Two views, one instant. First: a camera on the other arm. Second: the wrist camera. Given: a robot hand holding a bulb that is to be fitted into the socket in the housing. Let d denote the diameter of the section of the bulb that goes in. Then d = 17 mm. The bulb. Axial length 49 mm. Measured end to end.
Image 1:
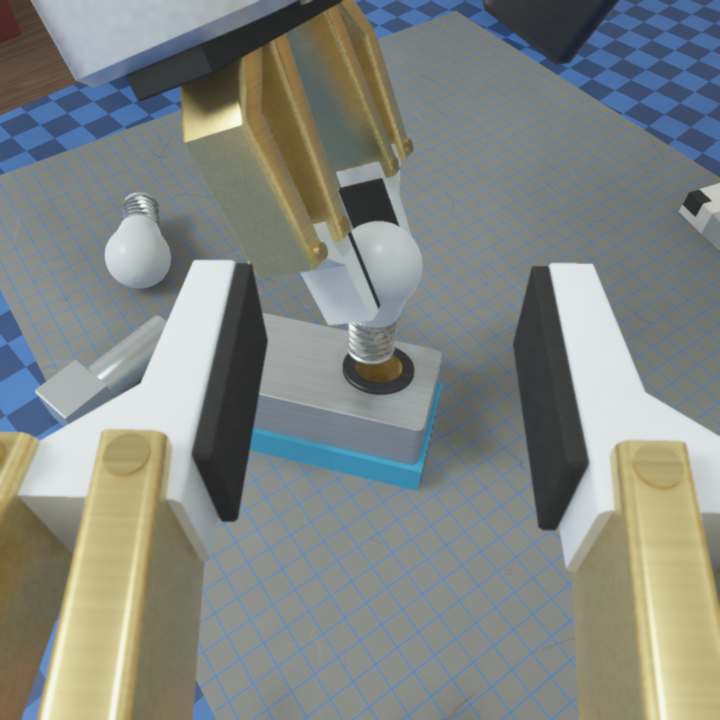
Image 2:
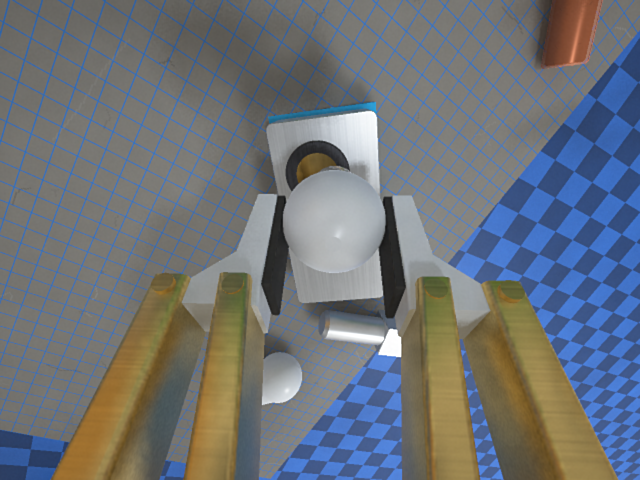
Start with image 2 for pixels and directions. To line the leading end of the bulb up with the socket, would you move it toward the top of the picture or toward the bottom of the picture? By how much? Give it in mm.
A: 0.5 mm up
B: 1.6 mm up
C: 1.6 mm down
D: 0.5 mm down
B

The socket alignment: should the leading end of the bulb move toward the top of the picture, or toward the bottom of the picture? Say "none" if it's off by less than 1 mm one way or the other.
up

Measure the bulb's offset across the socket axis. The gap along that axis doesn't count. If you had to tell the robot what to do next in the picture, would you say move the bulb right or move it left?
I'd say move it left.
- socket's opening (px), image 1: [378, 366]
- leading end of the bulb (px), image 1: [370, 349]
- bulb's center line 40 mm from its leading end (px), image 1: [379, 252]
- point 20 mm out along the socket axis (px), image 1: [383, 324]
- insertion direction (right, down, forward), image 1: [-0.06, 0.74, 0.67]
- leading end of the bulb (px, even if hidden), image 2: [334, 187]
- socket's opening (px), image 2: [317, 174]
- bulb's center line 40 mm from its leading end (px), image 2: [333, 229]
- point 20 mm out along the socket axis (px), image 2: [314, 187]
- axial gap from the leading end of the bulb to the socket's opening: 13.2 mm
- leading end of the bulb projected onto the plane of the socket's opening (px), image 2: [334, 178]
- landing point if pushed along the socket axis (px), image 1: [367, 376]
